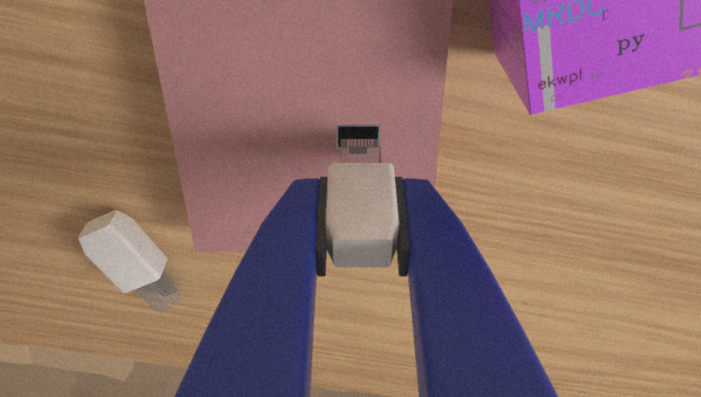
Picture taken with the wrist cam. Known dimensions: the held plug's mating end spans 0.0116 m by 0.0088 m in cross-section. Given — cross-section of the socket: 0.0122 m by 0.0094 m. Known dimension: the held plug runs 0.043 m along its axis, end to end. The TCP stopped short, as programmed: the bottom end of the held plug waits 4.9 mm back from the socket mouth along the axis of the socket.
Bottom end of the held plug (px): (360, 147)
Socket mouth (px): (358, 137)
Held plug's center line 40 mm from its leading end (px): (362, 244)
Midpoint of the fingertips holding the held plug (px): (360, 189)
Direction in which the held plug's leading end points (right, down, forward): [0.00, -0.67, 0.75]
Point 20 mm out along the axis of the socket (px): (359, 172)
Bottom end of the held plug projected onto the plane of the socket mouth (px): (359, 139)
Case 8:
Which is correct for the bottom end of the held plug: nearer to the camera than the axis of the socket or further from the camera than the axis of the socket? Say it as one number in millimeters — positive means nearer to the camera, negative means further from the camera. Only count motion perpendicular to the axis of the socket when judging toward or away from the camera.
-1
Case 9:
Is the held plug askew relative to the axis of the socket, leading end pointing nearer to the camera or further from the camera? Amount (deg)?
Nearer, 7°
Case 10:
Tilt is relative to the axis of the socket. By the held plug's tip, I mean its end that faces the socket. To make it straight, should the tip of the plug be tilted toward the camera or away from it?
The tip should be tilted 7° away from the camera.
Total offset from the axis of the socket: 1 mm
